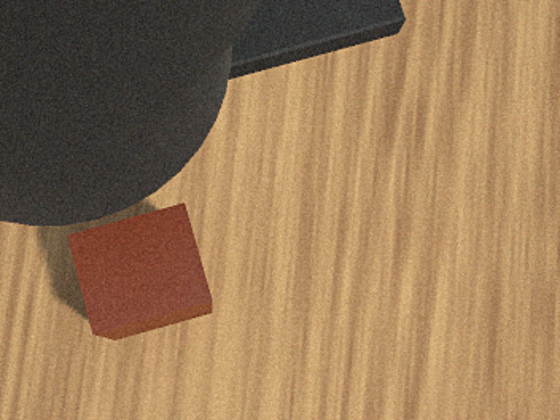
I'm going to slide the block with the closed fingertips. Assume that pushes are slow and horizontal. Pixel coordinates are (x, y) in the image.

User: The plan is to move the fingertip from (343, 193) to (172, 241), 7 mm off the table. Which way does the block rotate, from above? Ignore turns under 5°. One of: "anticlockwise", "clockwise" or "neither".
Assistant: anticlockwise
